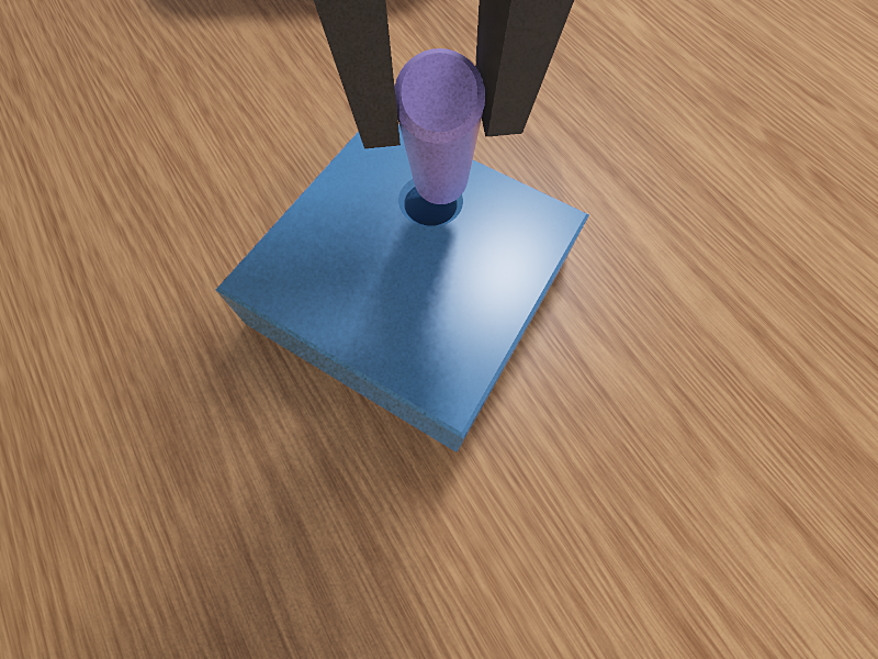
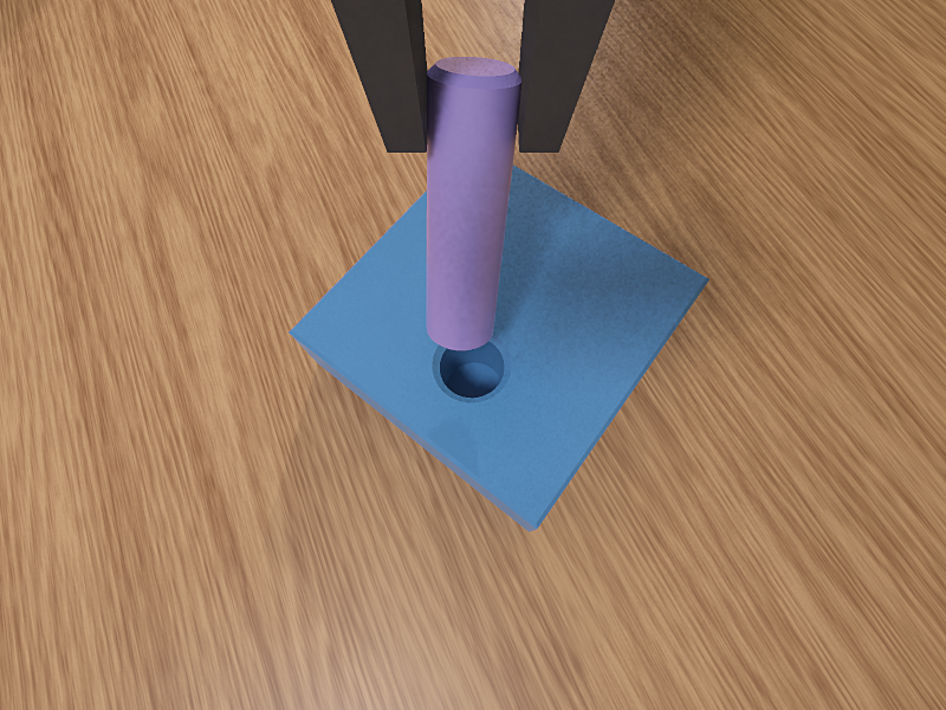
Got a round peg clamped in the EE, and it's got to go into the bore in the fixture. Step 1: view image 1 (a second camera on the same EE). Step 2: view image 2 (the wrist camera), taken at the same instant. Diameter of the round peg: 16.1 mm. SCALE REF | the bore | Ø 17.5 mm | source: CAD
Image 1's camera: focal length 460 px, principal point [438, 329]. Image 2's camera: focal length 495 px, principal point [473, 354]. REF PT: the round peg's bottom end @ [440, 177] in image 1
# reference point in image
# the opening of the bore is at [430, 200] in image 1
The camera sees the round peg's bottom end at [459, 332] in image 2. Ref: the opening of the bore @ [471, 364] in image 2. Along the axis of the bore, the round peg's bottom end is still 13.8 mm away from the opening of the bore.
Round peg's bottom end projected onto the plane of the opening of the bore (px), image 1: [439, 207]
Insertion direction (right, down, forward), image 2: [0.03, 0.36, 0.93]
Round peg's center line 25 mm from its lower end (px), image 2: [465, 240]
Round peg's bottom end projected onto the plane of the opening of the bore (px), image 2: [462, 353]
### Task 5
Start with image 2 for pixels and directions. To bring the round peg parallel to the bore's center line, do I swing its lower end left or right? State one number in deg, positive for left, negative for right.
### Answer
-8
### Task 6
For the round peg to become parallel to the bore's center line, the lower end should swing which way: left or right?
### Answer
Right
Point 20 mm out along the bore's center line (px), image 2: [468, 334]
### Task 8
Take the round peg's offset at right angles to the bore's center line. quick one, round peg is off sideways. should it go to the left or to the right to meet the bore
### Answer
to the right
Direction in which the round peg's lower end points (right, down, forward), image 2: [-0.06, 0.74, 0.67]
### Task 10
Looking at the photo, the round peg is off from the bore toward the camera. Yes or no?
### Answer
No
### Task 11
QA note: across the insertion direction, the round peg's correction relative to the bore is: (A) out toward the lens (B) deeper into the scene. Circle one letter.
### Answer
A
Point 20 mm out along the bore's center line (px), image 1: [431, 154]
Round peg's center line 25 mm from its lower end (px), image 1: [440, 151]
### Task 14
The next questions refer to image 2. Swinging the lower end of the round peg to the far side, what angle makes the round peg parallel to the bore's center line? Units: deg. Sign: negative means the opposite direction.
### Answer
+26
